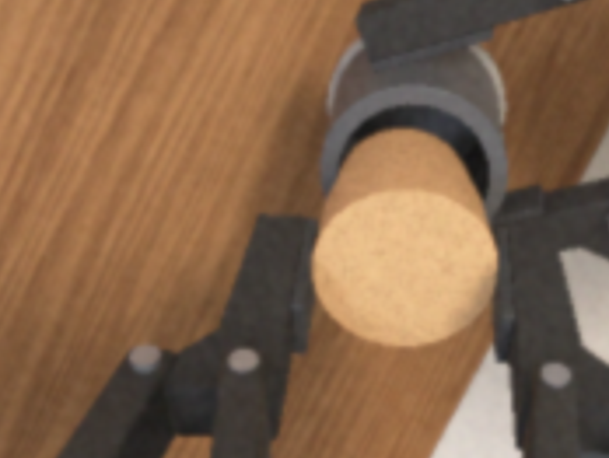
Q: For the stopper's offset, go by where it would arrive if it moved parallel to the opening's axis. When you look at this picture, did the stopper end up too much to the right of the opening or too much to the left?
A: left
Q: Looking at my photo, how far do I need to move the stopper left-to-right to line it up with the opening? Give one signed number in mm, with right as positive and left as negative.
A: +2.2 mm
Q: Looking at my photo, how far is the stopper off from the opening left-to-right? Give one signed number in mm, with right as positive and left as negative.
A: -2.2 mm
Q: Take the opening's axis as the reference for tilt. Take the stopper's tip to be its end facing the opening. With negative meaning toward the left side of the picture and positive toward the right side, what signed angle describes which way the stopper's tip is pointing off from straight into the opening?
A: -2°
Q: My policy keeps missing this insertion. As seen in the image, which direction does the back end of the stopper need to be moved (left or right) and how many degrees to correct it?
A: Left, 2 degrees
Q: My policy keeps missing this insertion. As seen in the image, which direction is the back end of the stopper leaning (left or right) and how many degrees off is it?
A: Right, 2 degrees
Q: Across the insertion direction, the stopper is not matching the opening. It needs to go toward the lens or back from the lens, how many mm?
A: Toward the lens, 1.6 mm.
